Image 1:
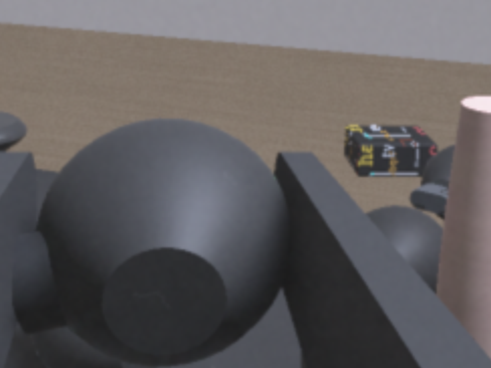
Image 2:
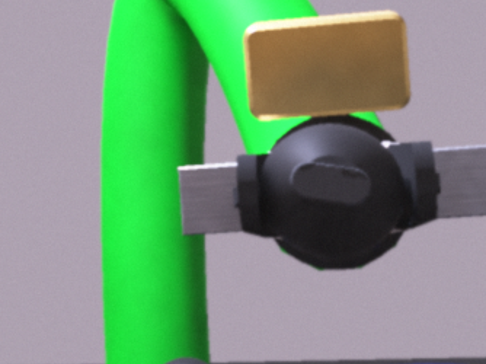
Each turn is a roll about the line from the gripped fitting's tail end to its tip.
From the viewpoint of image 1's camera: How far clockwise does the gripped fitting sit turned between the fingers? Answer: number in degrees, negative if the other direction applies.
-13
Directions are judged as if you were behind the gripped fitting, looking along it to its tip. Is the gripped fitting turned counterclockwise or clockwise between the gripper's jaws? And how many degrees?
Counterclockwise, 13°
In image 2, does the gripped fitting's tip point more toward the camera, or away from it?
Toward
